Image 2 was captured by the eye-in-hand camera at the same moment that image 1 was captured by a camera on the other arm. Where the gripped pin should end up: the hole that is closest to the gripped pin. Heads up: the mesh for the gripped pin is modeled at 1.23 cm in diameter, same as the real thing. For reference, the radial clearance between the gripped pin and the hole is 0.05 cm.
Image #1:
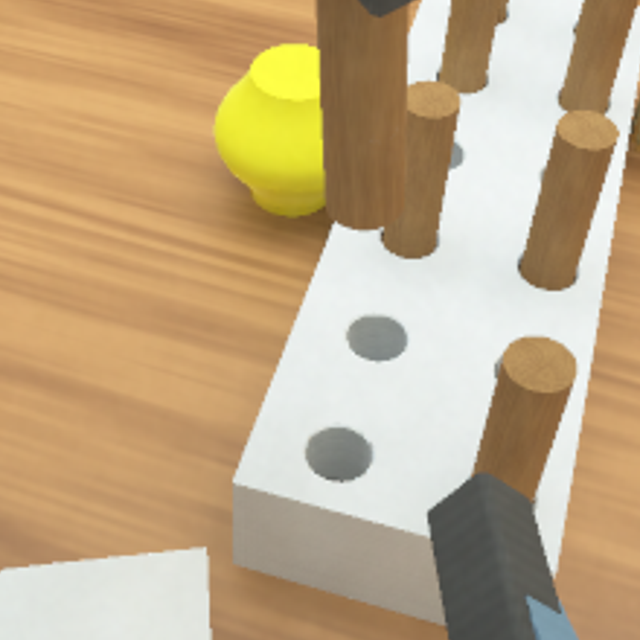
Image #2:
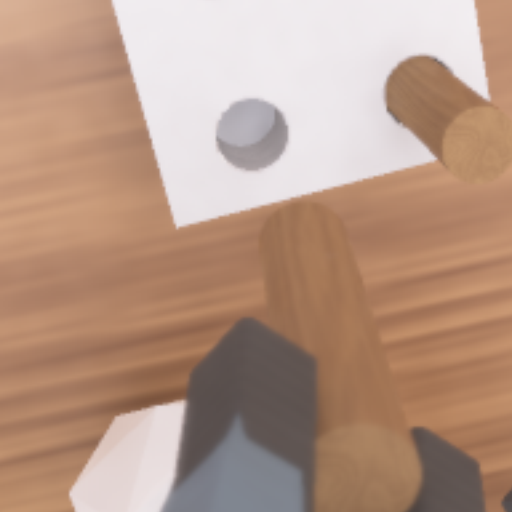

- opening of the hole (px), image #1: (339, 452)
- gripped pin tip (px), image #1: (364, 202)
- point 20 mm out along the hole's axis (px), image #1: (345, 390)
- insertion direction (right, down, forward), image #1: [0.00, 0.66, 0.75]
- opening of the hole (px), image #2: (252, 135)
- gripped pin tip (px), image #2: (303, 244)
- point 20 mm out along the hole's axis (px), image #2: (266, 163)
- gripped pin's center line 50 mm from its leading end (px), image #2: (346, 432)
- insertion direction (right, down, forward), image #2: [-0.18, -0.41, 0.89]
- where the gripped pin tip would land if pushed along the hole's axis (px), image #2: (248, 130)
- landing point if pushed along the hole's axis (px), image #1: (338, 448)

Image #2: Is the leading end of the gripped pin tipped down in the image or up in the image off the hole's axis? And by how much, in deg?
up, 4°

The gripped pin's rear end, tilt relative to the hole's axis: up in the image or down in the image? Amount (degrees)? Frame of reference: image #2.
down, 4°

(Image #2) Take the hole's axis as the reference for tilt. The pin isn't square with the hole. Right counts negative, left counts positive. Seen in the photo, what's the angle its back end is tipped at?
4°
